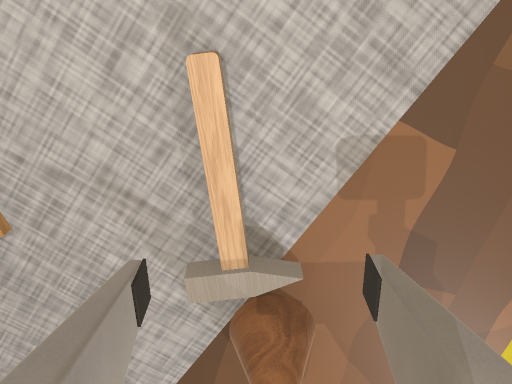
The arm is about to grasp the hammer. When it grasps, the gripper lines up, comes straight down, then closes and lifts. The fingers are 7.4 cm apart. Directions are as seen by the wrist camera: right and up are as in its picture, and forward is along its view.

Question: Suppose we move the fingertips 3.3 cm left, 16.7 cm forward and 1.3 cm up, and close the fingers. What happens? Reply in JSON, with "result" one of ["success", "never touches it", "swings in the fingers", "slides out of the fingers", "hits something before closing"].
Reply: {"result": "success"}

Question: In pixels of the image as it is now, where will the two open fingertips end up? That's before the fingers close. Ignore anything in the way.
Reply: (161, 214) and (262, 212)
